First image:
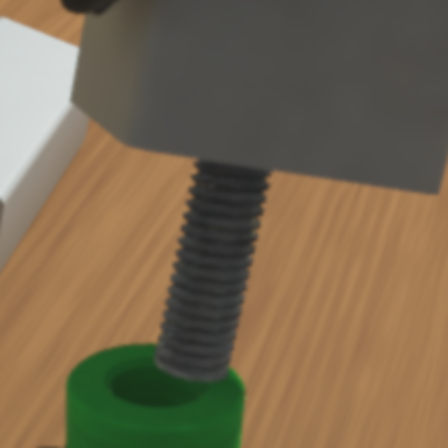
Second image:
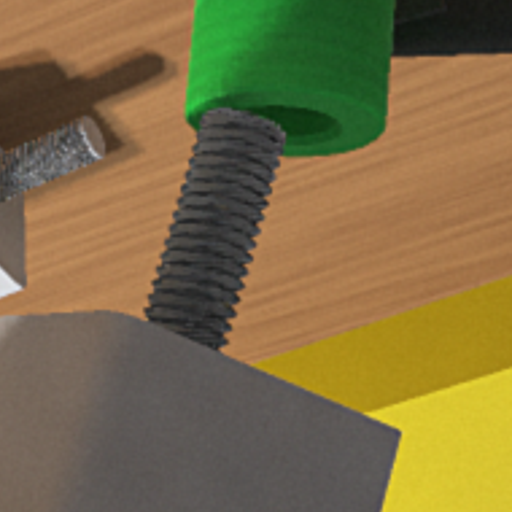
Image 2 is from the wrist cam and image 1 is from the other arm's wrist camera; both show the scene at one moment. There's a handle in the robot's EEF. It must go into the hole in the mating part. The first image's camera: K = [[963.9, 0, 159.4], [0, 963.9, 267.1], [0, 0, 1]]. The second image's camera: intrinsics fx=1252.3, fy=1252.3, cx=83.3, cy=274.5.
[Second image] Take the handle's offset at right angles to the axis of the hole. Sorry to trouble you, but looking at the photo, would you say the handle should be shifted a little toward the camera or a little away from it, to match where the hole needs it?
away

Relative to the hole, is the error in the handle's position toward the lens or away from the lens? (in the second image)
Toward the lens

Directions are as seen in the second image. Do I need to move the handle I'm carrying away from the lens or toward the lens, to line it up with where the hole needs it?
I need to move it away from the lens.

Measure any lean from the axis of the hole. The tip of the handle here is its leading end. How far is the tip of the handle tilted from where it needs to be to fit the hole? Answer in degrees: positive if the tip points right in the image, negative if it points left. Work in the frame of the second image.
+10.5°

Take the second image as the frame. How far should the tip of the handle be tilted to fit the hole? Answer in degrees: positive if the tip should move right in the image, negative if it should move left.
-10.5°

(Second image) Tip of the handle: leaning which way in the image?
Right

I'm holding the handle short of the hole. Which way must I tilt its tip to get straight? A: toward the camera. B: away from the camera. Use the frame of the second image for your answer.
A

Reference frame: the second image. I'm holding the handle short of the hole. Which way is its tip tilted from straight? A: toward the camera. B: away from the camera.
B

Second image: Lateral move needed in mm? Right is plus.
3.4 mm

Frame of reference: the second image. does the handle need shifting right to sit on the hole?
yes

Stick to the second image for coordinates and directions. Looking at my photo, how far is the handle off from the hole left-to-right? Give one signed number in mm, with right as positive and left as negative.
-3.4 mm
